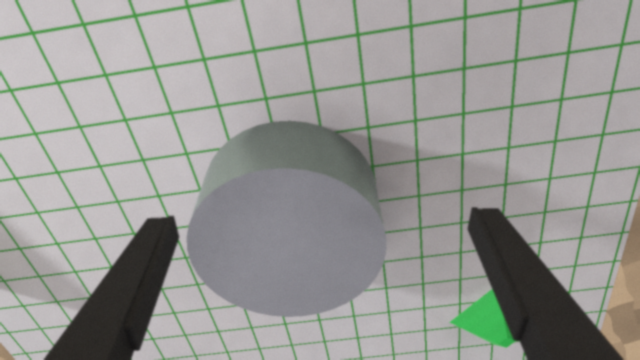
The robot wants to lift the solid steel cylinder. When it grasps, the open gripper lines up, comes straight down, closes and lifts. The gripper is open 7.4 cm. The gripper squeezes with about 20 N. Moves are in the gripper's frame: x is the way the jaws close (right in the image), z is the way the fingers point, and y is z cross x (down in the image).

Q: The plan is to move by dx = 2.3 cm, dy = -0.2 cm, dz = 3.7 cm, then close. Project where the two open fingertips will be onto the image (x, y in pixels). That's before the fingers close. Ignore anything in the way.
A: [275, 142] and [509, 135]

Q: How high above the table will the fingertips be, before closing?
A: 1.4 cm

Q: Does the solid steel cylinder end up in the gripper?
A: No

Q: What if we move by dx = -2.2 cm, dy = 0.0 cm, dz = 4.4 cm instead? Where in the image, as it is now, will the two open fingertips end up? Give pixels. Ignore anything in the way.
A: [141, 141] and [364, 135]

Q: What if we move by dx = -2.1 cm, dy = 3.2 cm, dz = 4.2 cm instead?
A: [164, 221] and [365, 215]
